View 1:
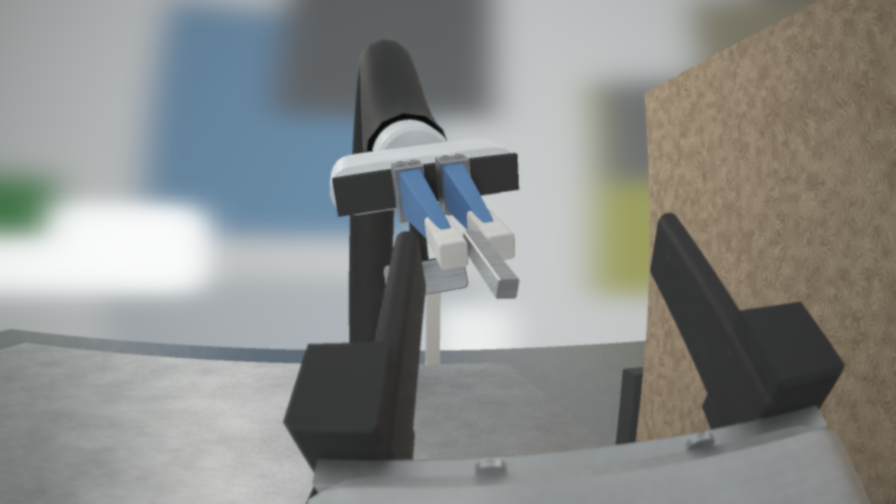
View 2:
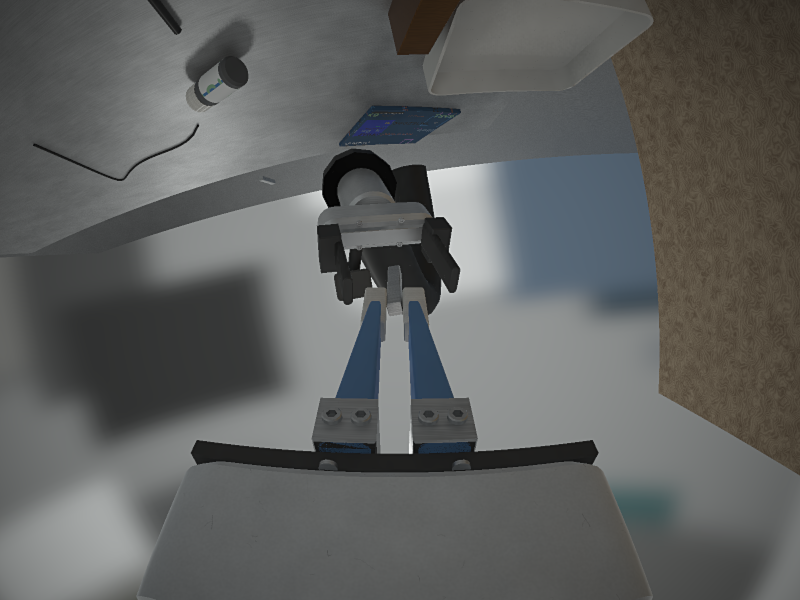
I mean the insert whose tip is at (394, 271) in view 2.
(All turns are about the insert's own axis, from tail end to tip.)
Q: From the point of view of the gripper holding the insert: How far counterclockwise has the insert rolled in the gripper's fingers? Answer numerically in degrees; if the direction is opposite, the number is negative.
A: 11
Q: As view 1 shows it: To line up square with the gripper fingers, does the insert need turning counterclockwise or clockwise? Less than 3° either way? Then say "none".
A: Counterclockwise
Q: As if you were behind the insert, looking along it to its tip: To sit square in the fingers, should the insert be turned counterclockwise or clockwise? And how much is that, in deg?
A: Clockwise, 11°
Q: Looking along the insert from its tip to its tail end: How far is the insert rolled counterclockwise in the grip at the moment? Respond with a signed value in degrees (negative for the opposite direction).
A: -11
